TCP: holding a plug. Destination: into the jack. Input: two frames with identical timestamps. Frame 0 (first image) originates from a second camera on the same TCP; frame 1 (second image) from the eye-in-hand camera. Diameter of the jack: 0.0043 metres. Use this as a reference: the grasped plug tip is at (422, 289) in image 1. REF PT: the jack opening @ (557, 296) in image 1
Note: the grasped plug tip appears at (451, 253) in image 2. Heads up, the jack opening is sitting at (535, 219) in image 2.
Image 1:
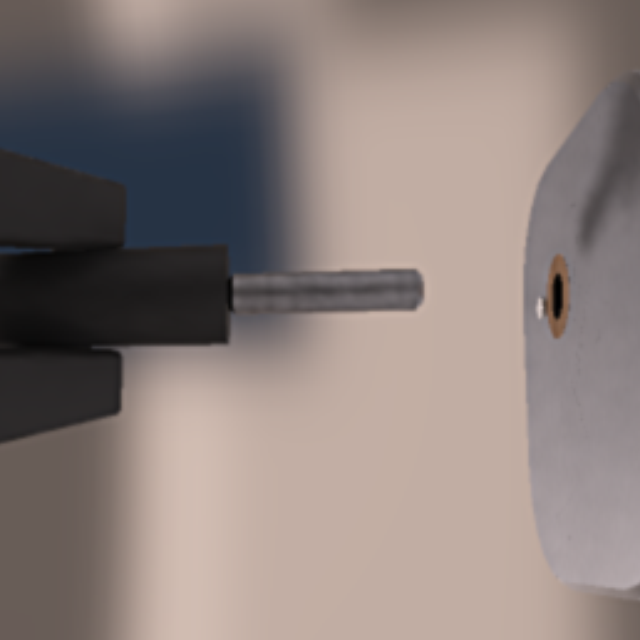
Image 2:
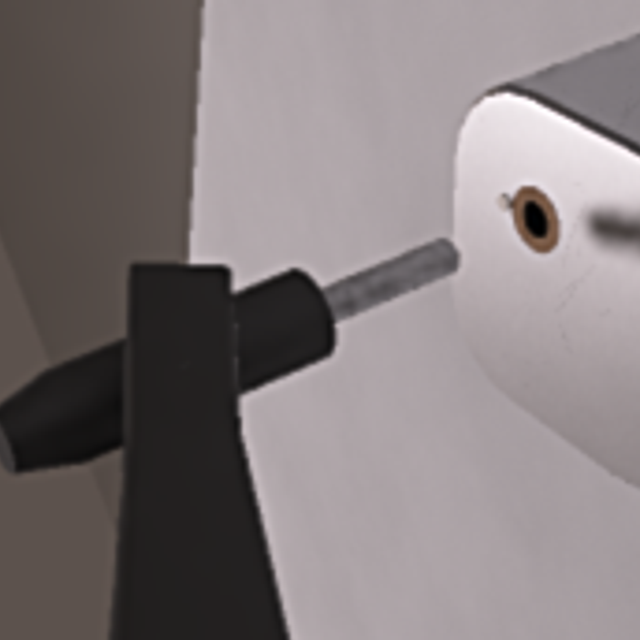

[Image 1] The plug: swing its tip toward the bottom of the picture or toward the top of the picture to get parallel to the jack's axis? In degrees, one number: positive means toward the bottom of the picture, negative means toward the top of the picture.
1
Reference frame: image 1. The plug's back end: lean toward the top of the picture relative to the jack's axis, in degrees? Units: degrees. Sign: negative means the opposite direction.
-1
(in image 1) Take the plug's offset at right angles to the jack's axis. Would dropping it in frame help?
Yes
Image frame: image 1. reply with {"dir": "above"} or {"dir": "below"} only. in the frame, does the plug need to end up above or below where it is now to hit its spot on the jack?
{"dir": "below"}
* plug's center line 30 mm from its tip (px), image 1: (107, 297)
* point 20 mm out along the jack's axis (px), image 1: (331, 297)
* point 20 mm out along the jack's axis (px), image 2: (385, 281)
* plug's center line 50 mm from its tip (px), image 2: (30, 431)
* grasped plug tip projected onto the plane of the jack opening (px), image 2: (539, 217)
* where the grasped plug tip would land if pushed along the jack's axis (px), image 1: (559, 288)
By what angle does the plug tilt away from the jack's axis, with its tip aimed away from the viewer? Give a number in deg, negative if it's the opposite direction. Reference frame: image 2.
-1
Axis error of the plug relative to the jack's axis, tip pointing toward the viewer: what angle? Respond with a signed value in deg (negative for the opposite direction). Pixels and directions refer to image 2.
1
